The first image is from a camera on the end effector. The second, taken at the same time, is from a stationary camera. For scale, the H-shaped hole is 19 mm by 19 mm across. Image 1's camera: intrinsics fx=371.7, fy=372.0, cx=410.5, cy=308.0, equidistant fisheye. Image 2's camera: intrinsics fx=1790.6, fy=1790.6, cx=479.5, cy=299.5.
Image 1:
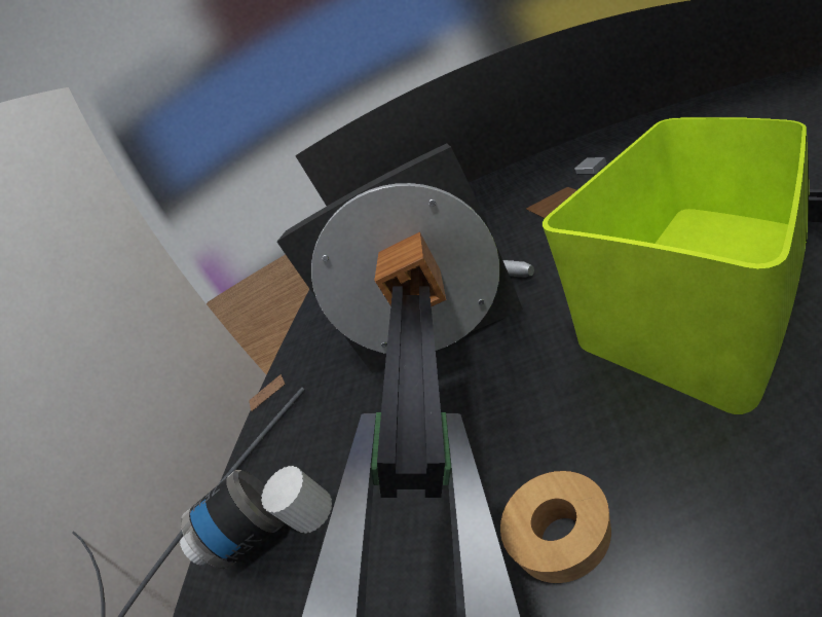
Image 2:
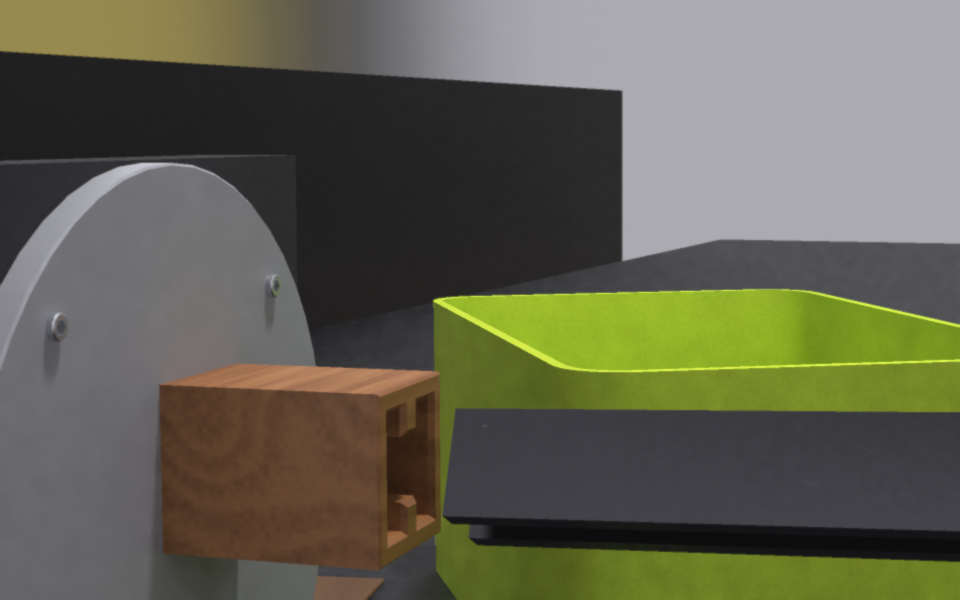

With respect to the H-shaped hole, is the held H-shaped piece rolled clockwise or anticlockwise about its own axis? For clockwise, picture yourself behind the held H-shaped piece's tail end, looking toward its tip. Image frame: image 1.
clockwise

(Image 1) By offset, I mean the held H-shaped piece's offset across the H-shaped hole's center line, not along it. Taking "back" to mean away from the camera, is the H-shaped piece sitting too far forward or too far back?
too far back

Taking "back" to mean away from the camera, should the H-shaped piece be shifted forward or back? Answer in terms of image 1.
forward

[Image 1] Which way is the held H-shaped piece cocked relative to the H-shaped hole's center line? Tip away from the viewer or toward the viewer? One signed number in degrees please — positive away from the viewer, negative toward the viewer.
1.9

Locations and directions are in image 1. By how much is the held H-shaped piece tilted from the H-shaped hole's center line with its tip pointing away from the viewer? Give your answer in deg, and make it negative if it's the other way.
1.9

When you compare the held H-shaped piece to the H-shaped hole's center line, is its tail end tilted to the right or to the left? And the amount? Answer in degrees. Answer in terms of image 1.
1.0° left
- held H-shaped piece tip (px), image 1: [411, 302]
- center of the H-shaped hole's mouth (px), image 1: [411, 290]
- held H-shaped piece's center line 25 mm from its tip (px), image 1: [411, 331]
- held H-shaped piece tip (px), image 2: [466, 477]
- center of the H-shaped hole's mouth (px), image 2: [411, 467]
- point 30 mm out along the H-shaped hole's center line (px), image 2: [600, 478]
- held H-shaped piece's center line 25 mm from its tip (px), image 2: [626, 481]
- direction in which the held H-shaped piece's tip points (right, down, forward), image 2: [-0.94, 0.01, 0.33]
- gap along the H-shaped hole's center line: 0.0092 m
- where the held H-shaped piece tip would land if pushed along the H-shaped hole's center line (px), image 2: [410, 474]
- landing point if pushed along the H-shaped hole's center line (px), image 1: [410, 293]

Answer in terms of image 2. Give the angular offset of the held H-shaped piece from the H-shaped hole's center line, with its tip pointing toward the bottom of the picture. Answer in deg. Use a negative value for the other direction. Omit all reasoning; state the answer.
2.1

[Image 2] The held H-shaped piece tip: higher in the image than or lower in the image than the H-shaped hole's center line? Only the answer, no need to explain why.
lower
